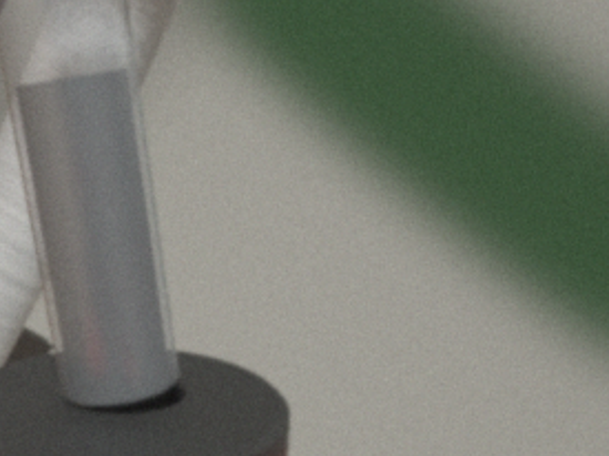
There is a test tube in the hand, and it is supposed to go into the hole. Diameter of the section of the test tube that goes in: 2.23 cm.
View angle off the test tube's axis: 70.0°
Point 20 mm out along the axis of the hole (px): (124, 287)
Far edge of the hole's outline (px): (124, 368)
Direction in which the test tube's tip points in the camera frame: [0.15, 0.93, 0.32]
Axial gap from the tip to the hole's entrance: 2 mm
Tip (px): (120, 386)
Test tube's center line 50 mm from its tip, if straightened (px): (118, 110)

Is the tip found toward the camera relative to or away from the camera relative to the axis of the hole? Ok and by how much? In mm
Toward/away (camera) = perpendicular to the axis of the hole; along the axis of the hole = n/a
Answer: Toward, 3 mm

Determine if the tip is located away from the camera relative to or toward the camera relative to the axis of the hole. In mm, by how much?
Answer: Toward, 3 mm
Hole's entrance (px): (124, 389)
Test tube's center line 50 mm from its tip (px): (76, 113)
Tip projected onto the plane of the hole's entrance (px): (120, 394)

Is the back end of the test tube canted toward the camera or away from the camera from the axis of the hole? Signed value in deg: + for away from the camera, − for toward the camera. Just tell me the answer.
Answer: 0.6

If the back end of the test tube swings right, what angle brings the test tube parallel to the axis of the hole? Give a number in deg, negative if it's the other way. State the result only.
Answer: 8.2

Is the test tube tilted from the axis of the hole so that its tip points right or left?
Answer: Right
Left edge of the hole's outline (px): (65, 389)
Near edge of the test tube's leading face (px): (120, 406)
